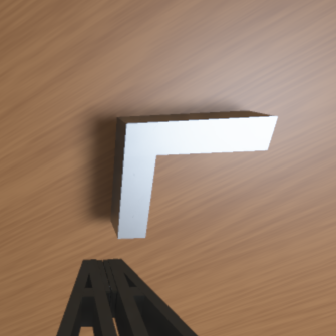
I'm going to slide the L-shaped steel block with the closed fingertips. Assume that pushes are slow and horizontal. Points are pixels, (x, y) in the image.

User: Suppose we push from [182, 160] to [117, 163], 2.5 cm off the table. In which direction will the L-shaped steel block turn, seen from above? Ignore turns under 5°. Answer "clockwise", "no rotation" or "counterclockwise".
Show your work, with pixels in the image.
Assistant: In the image, it goes mostly left.
The center of mass is at [163, 158]. Projected to the push's height, it's at [167, 161].
The push's line passes through the center of mass.
Pushing left, through the center of mass, slides it with almost no turn.
Answer: no rotation
